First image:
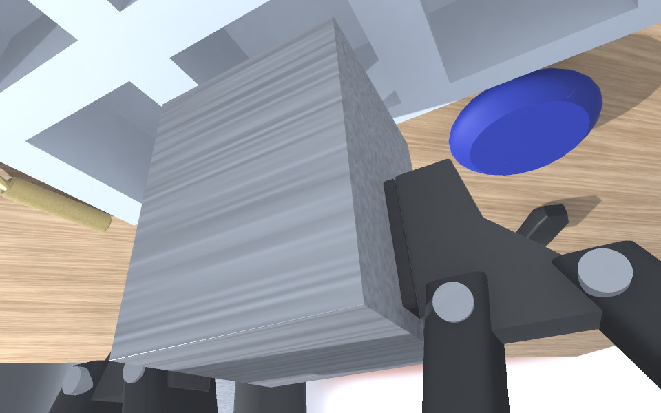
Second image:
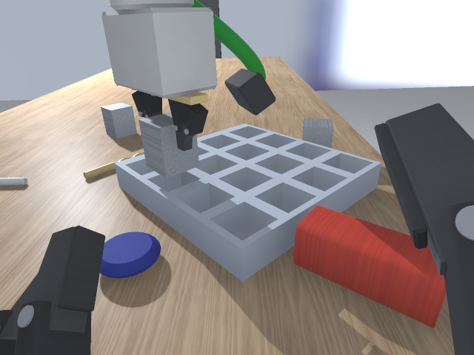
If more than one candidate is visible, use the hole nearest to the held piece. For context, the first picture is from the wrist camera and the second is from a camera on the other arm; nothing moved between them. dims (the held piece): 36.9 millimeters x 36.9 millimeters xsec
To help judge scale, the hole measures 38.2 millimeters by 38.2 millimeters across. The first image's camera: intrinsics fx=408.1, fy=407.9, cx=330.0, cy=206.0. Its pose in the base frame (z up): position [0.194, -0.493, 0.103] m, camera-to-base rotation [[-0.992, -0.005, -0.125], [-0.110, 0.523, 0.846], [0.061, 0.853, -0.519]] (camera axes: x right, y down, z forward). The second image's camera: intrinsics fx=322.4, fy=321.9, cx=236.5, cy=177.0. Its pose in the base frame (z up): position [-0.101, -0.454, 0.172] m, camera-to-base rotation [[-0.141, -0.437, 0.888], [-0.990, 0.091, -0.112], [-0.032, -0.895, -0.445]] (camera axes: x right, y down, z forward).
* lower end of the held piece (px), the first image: [295, 125]
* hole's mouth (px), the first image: [295, 82]
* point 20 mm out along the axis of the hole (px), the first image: [296, 150]
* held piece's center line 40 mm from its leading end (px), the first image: [300, 313]
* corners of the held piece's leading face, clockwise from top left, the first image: [162, 104], [332, 14], [407, 143], [273, 192]
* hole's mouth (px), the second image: [173, 178]
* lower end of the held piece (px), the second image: [172, 166]
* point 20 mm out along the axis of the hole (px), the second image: [171, 160]
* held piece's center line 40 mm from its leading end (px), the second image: [167, 126]
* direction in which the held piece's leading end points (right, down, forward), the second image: [0.03, 0.89, 0.45]
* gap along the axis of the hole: 0.0137 m
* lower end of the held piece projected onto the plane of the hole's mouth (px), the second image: [174, 178]
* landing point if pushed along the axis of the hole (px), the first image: [294, 80]

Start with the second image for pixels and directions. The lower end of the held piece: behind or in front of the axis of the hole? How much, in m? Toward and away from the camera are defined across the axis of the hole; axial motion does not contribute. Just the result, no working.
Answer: behind, 0.0001 m

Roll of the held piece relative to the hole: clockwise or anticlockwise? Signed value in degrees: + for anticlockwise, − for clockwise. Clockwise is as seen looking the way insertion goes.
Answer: 0
